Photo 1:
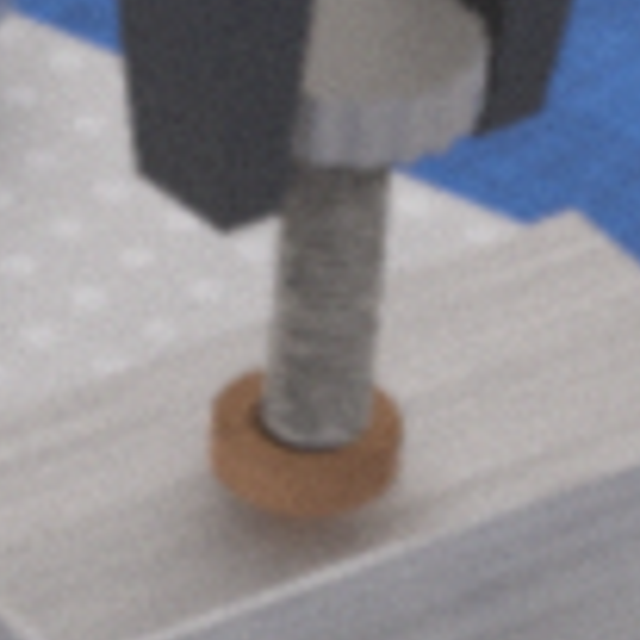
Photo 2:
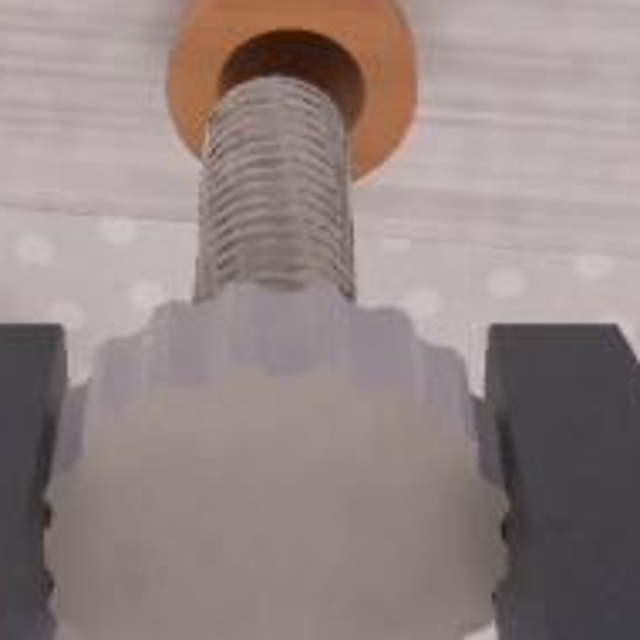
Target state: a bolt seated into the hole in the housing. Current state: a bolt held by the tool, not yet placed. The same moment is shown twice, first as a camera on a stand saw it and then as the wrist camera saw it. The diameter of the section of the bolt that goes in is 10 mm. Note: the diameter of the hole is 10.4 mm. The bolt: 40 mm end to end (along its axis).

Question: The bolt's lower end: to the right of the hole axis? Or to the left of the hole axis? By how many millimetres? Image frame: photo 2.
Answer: 1.0 mm left
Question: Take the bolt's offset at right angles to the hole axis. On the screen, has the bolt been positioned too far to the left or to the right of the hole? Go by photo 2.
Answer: It has been positioned too far to the left.
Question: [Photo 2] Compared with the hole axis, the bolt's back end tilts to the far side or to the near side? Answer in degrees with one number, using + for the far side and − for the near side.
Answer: -2
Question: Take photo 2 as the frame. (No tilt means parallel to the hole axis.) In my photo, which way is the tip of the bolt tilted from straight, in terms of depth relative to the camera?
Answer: Away from the camera
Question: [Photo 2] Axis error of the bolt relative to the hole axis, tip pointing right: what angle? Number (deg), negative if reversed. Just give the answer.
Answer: -1
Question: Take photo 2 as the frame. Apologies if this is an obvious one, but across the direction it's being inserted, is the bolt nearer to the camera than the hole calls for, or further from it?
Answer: further
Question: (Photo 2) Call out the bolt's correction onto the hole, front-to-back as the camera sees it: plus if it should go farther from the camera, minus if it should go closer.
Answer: -2.2 mm
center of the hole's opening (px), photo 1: (307,419)
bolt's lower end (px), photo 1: (315,417)
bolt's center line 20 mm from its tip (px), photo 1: (332,229)
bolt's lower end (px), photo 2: (275,135)
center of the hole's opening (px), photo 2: (291,92)
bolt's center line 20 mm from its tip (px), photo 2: (275,310)
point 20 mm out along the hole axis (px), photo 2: (285,270)
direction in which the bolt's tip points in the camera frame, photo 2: [0.00, -0.47, 0.88]
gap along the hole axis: 2.0 mm
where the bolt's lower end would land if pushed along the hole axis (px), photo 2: (276,119)
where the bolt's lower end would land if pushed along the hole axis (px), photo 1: (314,435)
